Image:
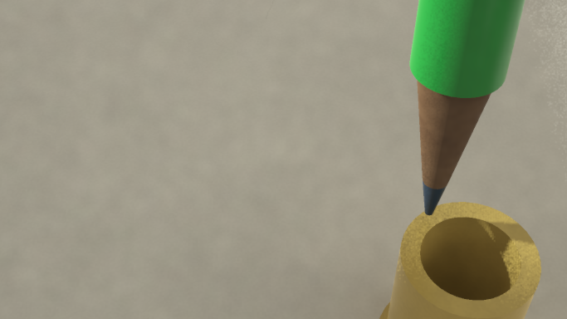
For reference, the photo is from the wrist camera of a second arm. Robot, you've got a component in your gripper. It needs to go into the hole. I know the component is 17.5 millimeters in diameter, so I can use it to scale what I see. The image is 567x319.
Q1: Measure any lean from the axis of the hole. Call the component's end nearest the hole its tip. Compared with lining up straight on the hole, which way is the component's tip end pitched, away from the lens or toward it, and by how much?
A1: Toward the lens, 6°

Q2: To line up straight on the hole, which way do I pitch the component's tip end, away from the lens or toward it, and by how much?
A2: Away from the lens, 6°

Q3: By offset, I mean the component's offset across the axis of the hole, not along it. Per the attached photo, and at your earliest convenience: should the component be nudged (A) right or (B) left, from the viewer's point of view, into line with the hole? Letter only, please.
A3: A

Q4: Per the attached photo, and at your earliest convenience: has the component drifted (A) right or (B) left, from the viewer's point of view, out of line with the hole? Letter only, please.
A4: B

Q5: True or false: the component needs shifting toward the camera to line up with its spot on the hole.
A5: True
